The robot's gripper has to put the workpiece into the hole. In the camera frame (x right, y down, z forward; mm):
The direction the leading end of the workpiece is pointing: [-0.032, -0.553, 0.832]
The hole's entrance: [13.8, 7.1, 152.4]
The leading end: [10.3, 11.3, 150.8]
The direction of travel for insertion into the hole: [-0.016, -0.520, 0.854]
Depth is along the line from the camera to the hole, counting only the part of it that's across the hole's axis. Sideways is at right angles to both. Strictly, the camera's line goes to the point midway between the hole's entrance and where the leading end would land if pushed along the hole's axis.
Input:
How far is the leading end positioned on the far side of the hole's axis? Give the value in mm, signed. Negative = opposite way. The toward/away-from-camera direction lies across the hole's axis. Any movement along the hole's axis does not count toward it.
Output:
+2
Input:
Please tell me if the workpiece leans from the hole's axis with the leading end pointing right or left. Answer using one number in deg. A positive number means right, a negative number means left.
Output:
-1
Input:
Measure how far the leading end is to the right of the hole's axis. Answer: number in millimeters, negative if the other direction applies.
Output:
-4
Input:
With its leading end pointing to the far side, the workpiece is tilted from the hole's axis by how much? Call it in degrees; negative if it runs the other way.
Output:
-2
